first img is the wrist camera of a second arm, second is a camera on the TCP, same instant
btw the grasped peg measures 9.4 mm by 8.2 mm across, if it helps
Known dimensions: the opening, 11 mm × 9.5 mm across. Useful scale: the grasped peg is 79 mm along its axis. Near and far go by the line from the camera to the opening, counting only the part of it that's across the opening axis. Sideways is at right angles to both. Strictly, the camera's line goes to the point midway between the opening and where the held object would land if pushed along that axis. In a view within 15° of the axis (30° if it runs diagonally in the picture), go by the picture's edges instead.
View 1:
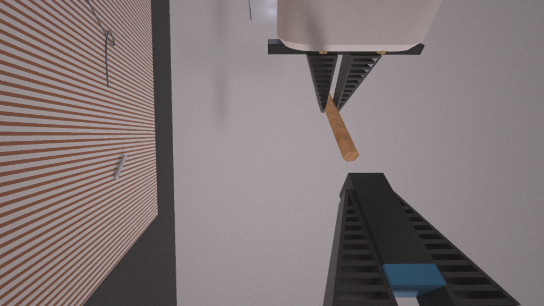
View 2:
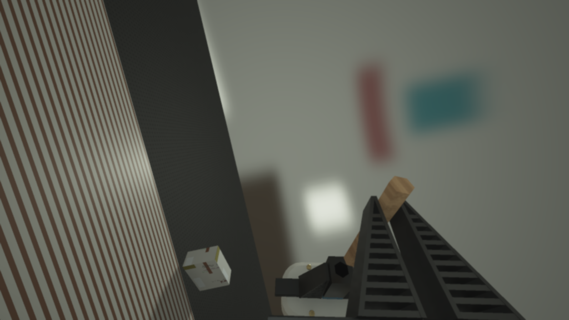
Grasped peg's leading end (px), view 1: (351, 156)
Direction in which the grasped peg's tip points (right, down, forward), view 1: [0.00, 0.69, -0.73]
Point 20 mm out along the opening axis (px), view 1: (348, 157)
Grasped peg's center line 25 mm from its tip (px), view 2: (361, 243)
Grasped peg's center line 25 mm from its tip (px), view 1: (340, 131)
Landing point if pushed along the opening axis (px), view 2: (343, 269)
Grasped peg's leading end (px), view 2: (350, 259)
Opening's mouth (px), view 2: (341, 269)
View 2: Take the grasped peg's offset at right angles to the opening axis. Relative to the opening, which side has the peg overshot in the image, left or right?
Right
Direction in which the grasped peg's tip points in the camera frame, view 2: [-0.02, 0.71, 0.70]
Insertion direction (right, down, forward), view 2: [-0.02, 0.72, 0.69]
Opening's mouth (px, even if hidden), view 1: (359, 184)
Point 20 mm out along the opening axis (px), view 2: (348, 259)
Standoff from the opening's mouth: 20.3 mm
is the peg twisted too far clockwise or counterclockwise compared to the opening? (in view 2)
counterclockwise
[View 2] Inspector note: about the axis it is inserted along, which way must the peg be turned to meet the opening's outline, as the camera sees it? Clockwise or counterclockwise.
clockwise
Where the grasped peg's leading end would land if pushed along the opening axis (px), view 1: (363, 184)
